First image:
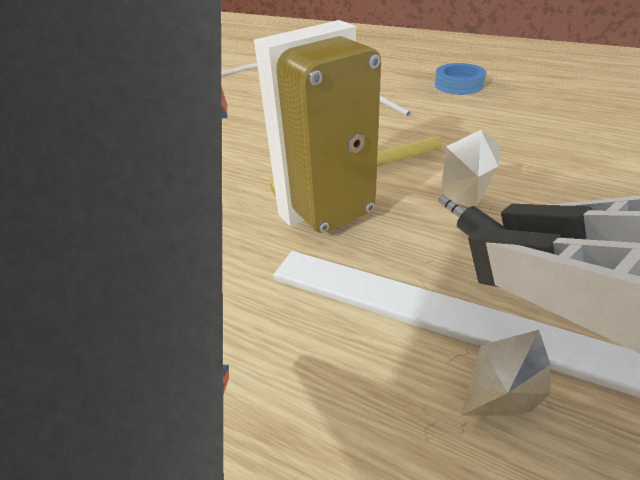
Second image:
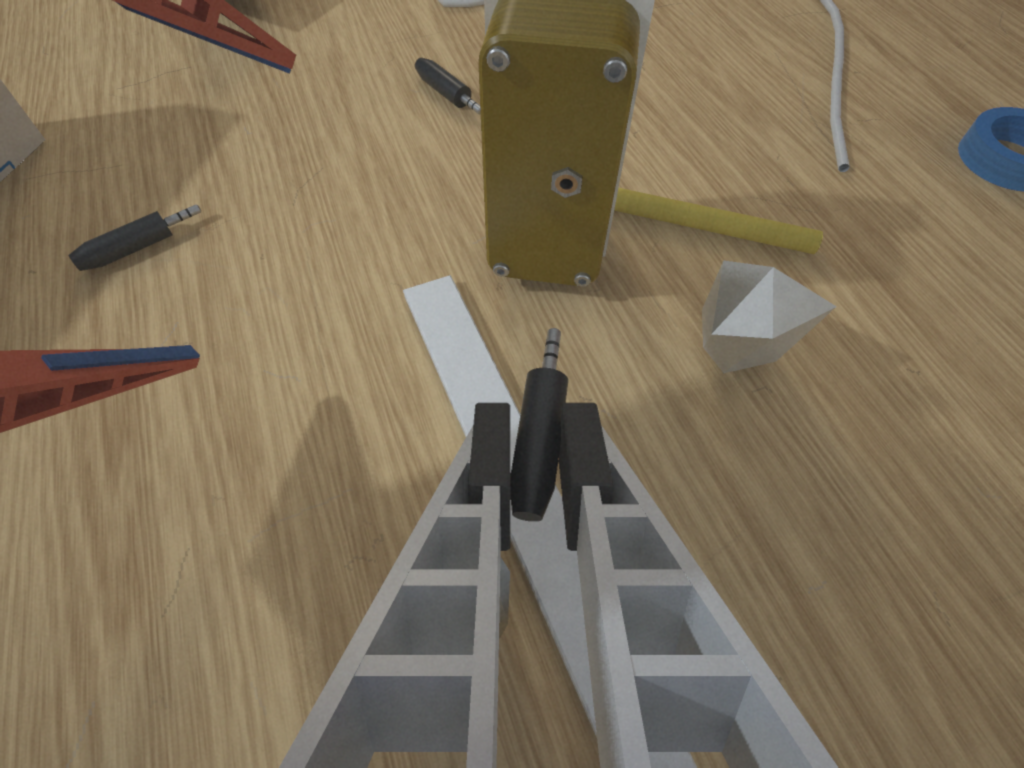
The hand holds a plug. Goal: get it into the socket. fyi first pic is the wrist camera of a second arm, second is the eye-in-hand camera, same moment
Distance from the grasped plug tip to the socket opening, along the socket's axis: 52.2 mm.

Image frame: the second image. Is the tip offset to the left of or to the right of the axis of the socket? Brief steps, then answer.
Tip at [554, 330], socket at [566, 184]
Gap along the axis ≈ 52.2 mm
Pushed straight in, it lands at [575, 192]
Its miss has a component of 9.8 px to the right
Scale that way ≈ 3.38 px/mm
Offset = 9.8 / 3.38 = 2.9 mm
Final answer: right
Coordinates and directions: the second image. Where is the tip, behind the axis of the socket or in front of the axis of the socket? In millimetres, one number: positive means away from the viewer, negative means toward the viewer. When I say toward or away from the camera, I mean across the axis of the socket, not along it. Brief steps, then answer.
The second image: tip at [554, 330], socket at [566, 184]
The first image: tip at [440, 198], socket at [356, 143]
Let g be the gap along the axis, d the offset away from the second image's camera, and s the offset to the right in the second image
s ≈ 2.9 mm
In the second image it looks 35.0 mm out along the axis: 0.63 g + 0.77 d - 0.01 s = 35.0
In the first image it looks 0.1 mm across the axis (down is positive): 0.76 d - 0.65 s = 0.1
Solving: g = 52.4 mm, d = 2.6 mm
Final answer: 2.6
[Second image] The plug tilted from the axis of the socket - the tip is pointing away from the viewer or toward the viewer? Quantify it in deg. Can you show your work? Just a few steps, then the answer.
If it were straight, the plug would be seen about 53° from end-on
It's seen about 56° from end-on
Its rear end leans 56 - 53 = 3° away from the viewer, so its tip points toward the viewer
Final answer: toward, 3 deg
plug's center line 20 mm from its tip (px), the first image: [479, 226]
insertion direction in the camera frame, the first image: [-0.53, -0.53, 0.66]
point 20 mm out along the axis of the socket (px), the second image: [558, 231]
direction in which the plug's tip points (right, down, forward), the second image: [0.15, -0.87, 0.47]
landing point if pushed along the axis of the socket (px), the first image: [361, 146]
